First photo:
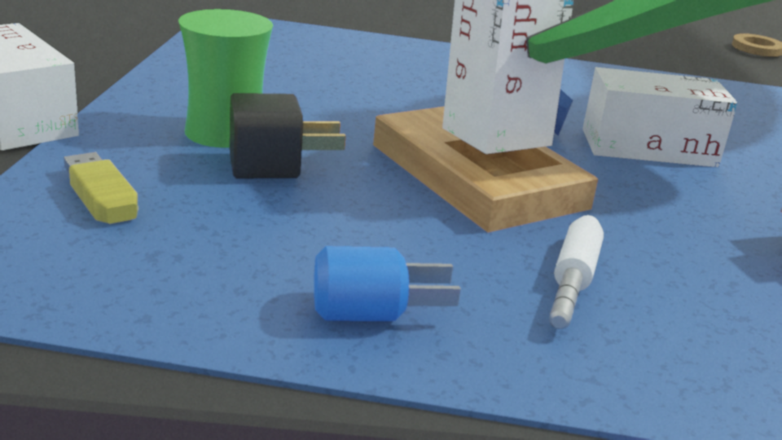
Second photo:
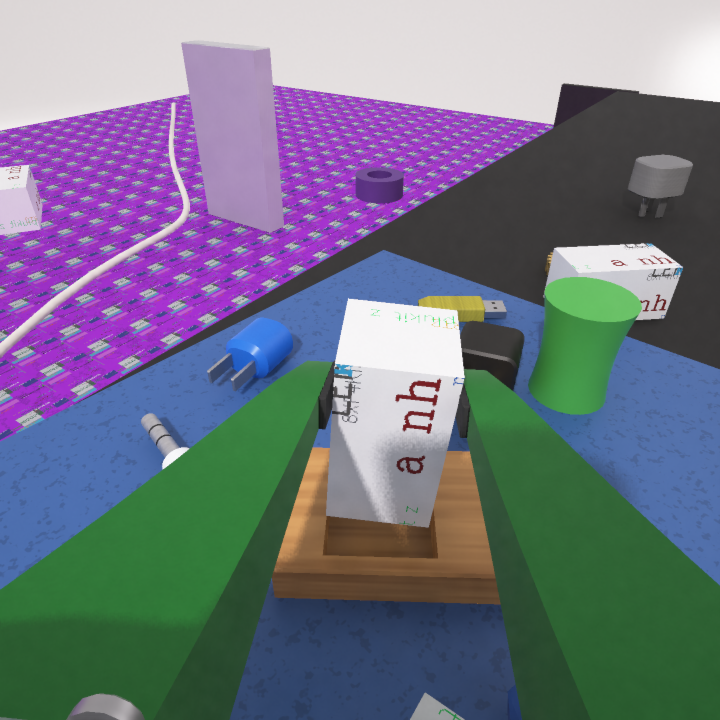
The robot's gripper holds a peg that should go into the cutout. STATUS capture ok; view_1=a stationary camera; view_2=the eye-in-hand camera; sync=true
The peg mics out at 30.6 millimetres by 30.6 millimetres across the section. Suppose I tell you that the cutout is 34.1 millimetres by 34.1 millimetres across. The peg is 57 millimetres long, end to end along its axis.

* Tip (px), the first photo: (496, 136)
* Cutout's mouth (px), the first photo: (502, 153)
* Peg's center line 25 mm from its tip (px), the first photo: (504, 74)
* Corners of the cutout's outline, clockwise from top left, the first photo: (443, 142), (510, 131), (563, 164), (494, 177)
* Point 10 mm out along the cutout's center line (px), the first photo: (506, 129)
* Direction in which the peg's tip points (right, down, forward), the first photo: [-0.08, 0.91, 0.40]
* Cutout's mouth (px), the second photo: (380, 510)
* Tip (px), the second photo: (380, 482)
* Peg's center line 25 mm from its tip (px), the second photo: (388, 424)
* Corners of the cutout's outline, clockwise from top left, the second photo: (331, 469), (430, 472), (438, 558), (322, 555)
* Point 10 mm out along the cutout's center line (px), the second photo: (381, 489)
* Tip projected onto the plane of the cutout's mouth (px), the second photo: (379, 498)
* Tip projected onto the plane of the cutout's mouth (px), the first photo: (493, 155)

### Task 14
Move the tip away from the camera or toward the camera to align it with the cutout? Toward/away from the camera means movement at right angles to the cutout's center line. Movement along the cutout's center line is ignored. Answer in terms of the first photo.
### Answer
Away

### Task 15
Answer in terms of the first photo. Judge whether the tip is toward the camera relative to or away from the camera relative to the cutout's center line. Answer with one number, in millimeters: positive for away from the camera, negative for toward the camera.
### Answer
-3.5

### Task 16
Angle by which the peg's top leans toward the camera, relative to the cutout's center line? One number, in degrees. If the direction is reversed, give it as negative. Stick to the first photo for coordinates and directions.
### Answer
-4

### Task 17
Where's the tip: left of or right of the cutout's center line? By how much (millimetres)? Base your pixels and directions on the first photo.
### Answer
3.5 mm left

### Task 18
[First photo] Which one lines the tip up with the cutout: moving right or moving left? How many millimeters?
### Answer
3.5 mm right

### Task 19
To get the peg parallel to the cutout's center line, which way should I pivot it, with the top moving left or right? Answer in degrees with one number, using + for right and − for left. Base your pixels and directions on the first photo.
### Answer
2

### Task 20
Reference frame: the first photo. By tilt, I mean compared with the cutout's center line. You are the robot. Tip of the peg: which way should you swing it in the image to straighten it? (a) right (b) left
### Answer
b

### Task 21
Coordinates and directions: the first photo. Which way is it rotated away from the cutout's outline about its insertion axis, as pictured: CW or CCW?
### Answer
CW

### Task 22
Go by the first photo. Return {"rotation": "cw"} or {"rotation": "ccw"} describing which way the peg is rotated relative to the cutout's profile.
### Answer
{"rotation": "cw"}
